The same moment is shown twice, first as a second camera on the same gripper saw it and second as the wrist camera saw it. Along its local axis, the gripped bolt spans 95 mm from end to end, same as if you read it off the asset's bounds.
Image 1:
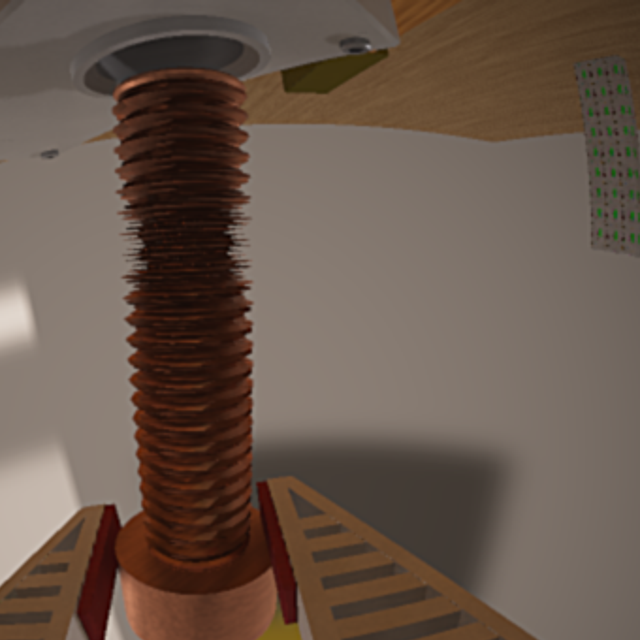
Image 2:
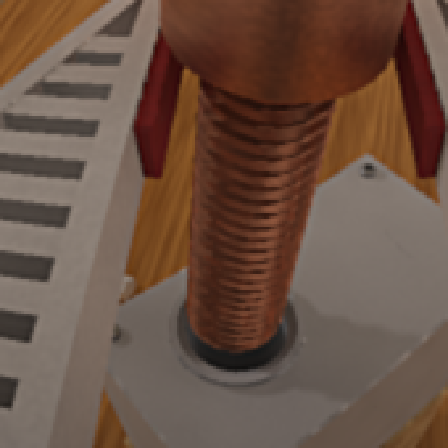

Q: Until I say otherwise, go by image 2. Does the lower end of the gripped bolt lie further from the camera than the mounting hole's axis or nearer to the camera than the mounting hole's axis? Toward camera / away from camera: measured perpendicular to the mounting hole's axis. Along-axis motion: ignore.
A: further
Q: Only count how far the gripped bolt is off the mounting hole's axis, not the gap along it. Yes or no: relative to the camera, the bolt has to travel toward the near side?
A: Yes
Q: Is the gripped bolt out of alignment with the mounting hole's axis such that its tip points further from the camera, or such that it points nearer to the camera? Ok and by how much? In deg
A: further, 1°
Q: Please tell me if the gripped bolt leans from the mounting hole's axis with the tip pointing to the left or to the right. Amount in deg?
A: left, 5°
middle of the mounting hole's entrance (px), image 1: (171, 69)
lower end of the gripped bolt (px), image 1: (179, 87)
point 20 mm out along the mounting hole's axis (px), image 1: (191, 194)
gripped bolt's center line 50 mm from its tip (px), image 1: (192, 404)
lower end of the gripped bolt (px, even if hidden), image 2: (233, 313)
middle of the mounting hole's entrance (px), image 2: (236, 324)
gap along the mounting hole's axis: 3 mm
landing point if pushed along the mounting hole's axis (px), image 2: (234, 319)
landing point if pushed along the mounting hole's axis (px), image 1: (176, 72)
